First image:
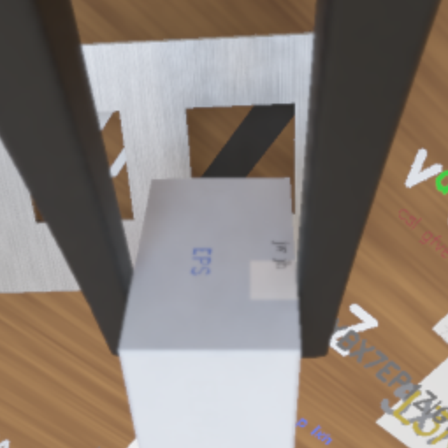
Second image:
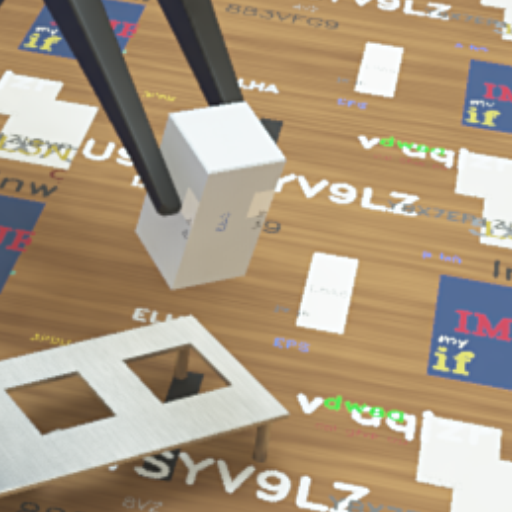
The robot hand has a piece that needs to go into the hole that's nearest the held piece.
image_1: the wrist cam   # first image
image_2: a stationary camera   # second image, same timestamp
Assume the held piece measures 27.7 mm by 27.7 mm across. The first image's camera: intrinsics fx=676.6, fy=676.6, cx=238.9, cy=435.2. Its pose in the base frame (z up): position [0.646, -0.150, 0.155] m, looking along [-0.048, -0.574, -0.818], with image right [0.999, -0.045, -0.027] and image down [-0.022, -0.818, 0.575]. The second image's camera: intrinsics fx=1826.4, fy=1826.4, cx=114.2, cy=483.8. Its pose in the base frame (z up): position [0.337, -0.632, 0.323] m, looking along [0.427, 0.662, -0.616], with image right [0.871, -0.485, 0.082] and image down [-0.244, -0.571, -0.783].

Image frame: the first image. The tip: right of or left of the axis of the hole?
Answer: left
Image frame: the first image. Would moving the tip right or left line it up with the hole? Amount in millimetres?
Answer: right, 3.0 mm
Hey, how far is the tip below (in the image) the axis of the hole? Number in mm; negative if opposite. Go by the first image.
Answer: 3.4
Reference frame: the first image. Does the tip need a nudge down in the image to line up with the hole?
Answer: no
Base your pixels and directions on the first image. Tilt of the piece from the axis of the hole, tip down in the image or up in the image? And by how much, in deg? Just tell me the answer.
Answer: up, 15 degrees
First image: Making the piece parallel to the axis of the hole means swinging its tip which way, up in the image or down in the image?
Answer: down
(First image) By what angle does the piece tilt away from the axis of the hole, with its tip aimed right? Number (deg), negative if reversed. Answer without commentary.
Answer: -1
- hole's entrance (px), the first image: (242, 163)
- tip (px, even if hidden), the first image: (223, 236)
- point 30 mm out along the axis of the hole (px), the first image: (239, 194)
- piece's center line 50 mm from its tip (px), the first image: (213, 406)
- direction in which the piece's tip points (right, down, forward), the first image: [0.02, -0.76, 0.65]
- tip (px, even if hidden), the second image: (189, 254)
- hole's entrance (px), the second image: (176, 372)
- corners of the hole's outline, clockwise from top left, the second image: (121, 359), (190, 342), (233, 385), (162, 404)
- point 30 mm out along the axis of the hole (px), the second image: (186, 300)
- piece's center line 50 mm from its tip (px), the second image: (226, 140)
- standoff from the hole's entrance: 50.6 mm
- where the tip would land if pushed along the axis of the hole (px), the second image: (173, 379)
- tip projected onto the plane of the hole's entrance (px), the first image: (231, 175)
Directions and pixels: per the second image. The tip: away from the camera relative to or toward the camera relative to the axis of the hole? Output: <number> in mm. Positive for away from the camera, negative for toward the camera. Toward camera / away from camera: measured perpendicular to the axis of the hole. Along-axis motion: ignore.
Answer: -4.4
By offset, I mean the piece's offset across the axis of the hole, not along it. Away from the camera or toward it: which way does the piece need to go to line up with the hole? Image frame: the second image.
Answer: away
